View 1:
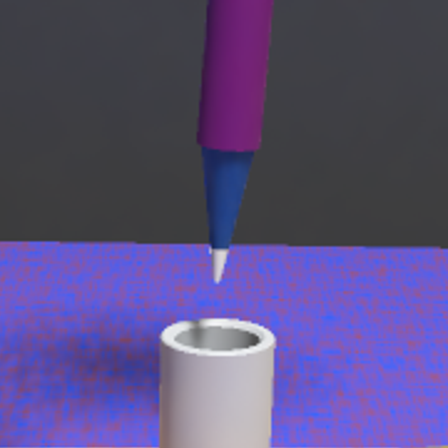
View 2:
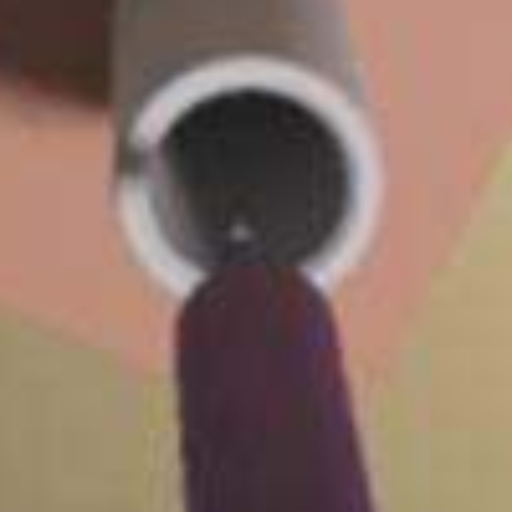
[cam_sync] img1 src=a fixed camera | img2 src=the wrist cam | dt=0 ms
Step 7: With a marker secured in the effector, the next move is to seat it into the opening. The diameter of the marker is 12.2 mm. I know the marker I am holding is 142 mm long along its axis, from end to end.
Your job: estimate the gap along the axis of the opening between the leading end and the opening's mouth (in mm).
10.8

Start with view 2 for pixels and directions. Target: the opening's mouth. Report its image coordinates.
(247, 190)

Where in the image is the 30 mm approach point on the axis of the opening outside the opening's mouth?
(262, 327)

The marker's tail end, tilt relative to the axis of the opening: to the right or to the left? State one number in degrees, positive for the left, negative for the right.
-1

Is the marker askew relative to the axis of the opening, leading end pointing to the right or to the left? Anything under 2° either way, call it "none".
none

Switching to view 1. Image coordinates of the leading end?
(216, 281)

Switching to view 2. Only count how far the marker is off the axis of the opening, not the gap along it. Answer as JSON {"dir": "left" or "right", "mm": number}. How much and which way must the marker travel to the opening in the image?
{"dir": "right", "mm": 0.9}

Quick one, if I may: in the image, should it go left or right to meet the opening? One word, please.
right

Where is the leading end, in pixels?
(241, 234)

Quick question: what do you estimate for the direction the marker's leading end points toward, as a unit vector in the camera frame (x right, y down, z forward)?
[-0.04, -0.47, 0.88]

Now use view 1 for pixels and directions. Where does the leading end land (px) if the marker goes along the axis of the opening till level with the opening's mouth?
(215, 334)

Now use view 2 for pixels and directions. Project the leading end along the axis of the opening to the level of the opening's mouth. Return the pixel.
(236, 188)

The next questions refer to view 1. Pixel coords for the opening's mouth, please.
(217, 335)

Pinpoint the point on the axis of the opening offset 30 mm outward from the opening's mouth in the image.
(222, 185)

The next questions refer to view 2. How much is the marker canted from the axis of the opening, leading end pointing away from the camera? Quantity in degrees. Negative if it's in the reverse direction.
4

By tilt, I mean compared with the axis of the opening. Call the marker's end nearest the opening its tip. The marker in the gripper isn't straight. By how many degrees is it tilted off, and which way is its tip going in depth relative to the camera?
4°, tip away from the camera

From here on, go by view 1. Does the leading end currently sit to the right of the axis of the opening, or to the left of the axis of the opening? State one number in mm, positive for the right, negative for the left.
-0.5
